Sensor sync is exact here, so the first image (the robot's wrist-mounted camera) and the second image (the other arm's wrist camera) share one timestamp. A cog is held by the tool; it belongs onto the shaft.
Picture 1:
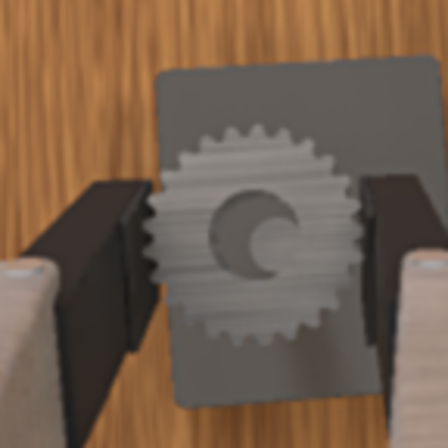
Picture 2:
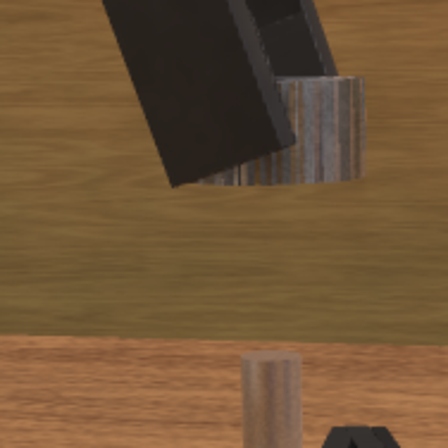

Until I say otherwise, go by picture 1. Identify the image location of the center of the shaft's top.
(278, 245)
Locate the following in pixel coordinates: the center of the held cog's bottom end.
(261, 239)
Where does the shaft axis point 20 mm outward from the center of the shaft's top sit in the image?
(272, 242)
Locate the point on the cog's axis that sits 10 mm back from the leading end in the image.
(257, 236)
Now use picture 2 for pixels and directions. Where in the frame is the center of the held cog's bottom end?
(270, 177)
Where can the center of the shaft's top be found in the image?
(270, 355)
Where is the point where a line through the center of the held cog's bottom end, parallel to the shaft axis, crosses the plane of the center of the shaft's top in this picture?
(274, 354)
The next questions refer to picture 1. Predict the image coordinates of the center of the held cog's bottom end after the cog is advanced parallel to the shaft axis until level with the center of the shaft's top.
(271, 244)
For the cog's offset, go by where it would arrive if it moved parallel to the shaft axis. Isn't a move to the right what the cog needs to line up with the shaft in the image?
Yes
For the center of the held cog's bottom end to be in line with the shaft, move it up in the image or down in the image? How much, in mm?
0 mm
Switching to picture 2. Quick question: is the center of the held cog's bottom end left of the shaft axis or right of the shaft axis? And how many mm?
1 mm right
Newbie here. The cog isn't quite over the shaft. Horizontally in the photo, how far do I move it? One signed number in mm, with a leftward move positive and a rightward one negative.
+1 mm
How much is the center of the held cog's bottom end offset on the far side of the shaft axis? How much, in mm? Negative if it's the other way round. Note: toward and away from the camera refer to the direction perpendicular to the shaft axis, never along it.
+1
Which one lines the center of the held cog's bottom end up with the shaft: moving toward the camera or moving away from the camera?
toward
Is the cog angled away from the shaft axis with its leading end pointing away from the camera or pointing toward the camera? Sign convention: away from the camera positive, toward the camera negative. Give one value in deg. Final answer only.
0
